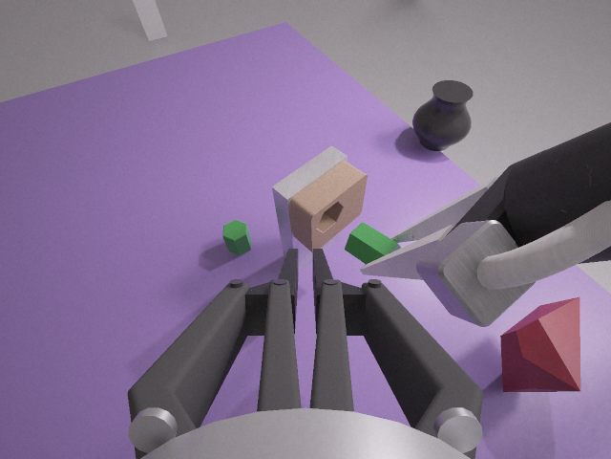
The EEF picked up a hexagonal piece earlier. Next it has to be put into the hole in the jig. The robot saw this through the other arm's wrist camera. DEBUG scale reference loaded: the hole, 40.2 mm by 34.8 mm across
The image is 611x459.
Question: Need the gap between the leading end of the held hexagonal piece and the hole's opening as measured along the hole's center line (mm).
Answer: 36
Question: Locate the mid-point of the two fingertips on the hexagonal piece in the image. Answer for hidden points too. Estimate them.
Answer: (378, 254)
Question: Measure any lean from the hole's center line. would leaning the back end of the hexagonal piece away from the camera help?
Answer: yes
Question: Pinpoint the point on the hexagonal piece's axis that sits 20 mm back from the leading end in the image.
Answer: (371, 247)
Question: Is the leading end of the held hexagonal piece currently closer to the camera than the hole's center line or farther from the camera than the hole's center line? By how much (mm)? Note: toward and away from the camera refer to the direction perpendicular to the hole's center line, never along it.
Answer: Can't tell exactly from this view: probably between 9 mm closer and 3 mm farther. I'd look again from closer, or from another side.
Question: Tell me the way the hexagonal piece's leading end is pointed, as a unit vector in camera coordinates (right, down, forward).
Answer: [-0.71, -0.49, 0.51]
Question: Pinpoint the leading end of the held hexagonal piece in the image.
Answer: (355, 237)
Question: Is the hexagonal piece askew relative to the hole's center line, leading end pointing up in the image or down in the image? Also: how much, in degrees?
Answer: 5° down
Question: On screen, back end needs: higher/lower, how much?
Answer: Lower, 5°
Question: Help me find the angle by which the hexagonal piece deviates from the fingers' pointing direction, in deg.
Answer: 53
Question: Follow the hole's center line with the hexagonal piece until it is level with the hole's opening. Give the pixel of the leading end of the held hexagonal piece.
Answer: (330, 217)
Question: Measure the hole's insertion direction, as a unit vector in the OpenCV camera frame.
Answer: [-0.69, -0.58, 0.44]
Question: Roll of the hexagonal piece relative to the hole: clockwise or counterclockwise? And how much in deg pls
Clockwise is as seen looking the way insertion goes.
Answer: 0°
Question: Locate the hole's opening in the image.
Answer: (330, 217)
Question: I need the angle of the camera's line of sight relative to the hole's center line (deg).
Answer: 66
